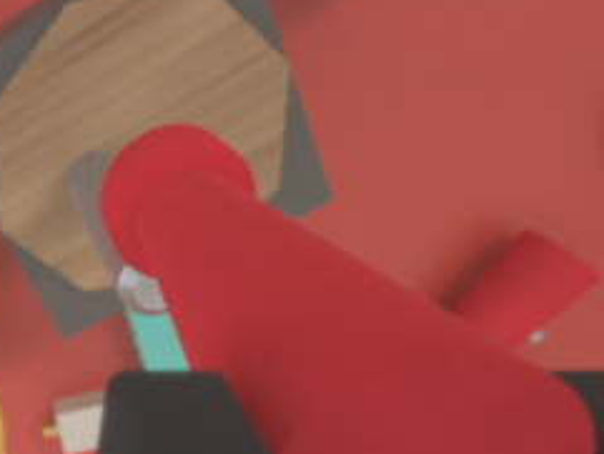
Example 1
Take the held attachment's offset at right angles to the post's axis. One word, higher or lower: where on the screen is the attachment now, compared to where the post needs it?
higher
